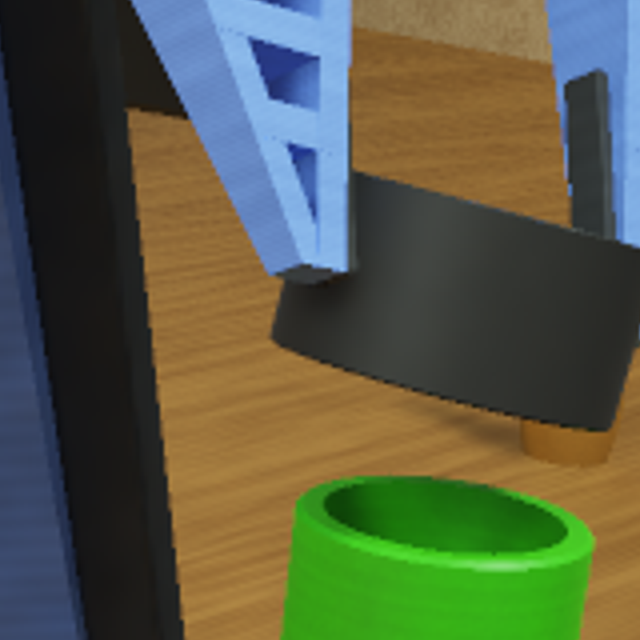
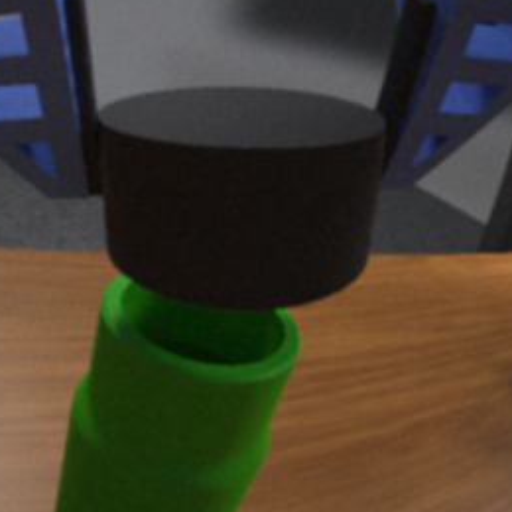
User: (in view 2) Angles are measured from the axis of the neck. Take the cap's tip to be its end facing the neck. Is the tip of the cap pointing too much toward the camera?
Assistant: No

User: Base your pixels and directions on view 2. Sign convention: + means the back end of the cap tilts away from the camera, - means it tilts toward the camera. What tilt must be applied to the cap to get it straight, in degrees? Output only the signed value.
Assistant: +4

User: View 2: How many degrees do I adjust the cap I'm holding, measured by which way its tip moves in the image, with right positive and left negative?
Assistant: -11°

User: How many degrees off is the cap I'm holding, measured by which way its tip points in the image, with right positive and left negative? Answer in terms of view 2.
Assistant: 11°

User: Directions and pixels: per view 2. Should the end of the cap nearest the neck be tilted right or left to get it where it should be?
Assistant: left

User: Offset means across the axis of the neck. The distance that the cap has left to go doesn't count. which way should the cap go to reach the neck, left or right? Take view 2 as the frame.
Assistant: left

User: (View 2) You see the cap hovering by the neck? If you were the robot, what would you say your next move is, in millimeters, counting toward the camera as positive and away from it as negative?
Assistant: -1.3 mm
